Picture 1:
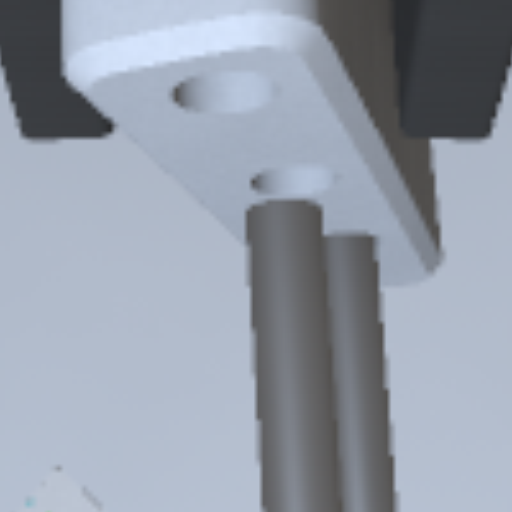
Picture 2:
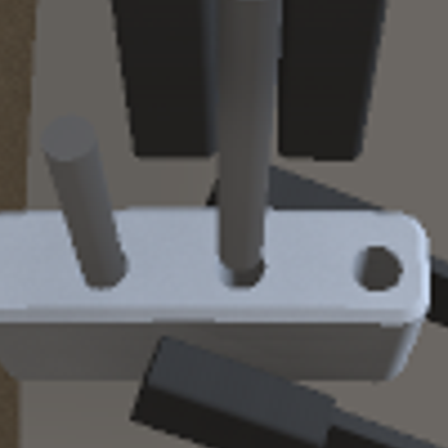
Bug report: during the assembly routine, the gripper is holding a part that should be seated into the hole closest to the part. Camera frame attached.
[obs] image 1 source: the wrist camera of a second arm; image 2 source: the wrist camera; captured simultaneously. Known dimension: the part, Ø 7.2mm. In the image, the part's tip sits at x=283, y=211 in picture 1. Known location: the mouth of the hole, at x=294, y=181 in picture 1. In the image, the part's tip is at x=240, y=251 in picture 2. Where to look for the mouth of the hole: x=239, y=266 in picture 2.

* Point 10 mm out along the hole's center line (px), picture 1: x=302, y=281
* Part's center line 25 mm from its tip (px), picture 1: x=300, y=473
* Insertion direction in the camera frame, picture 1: [-0.06, -1.00, 0.04]
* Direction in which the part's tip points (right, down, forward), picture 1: [-0.06, -1.00, 0.06]
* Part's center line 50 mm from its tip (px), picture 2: x=247, y=69
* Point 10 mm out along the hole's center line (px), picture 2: x=239, y=238
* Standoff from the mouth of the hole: 3 mm
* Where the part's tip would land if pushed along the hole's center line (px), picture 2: x=240, y=259
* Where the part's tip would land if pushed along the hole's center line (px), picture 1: x=281, y=182
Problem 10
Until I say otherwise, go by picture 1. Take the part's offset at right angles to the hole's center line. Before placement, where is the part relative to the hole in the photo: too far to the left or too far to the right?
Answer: It's too far to the left.
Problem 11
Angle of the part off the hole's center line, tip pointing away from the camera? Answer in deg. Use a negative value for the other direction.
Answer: 1
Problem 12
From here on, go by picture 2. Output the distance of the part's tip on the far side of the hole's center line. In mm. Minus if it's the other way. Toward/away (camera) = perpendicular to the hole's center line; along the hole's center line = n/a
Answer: 1
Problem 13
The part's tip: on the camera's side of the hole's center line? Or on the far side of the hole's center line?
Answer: Far side
